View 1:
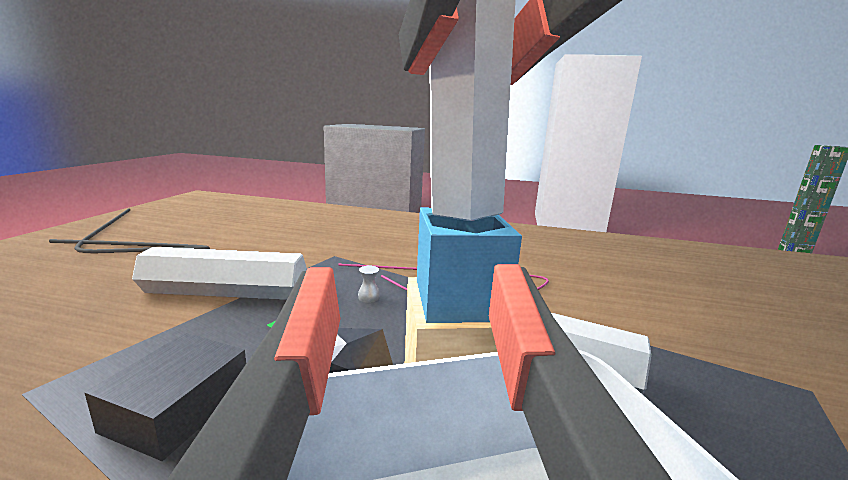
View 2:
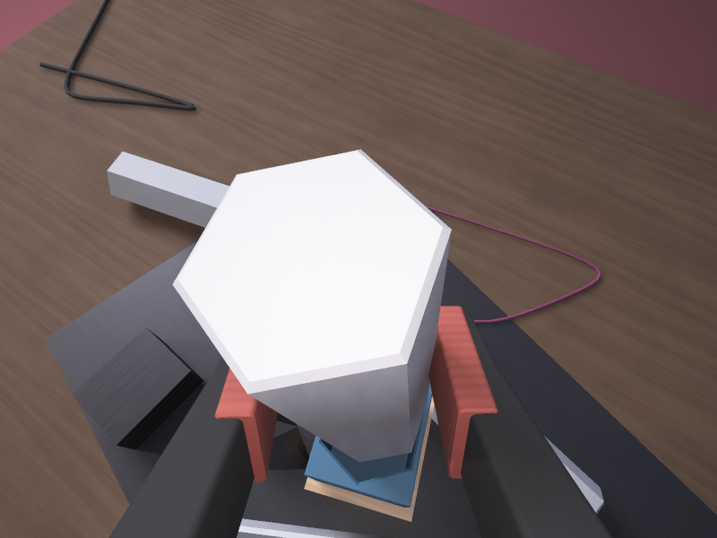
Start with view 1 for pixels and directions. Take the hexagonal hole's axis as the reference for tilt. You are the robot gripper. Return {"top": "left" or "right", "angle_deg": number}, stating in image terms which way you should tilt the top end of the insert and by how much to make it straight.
{"top": "right", "angle_deg": 3}

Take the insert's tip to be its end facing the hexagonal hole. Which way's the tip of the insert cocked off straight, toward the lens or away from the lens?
Away

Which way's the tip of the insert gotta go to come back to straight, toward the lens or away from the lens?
Toward

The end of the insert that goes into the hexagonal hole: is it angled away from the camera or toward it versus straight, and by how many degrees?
Away from the camera, 3°

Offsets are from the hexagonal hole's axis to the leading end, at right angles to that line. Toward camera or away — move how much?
6.3 mm toward the camera.

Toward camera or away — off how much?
6.3 mm away from the camera.

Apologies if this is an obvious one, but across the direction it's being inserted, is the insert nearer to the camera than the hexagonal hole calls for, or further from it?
further

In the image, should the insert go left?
No

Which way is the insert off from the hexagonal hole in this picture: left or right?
left

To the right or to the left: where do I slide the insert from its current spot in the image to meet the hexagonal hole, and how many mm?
To the right, 0.7 mm
